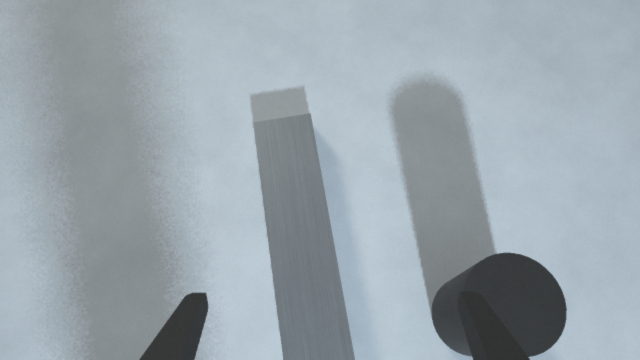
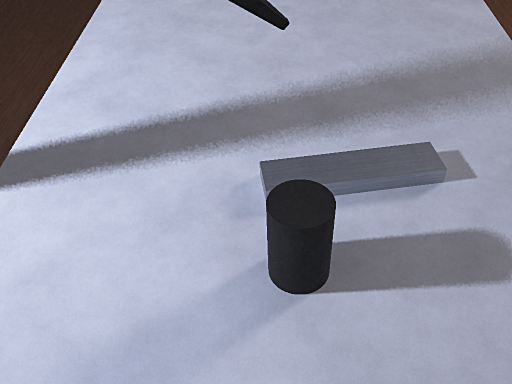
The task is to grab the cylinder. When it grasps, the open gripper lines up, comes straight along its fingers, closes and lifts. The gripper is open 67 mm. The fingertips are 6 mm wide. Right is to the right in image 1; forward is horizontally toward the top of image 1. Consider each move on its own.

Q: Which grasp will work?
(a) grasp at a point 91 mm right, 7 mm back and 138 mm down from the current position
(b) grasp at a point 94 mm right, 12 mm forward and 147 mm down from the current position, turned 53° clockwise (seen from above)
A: (b)
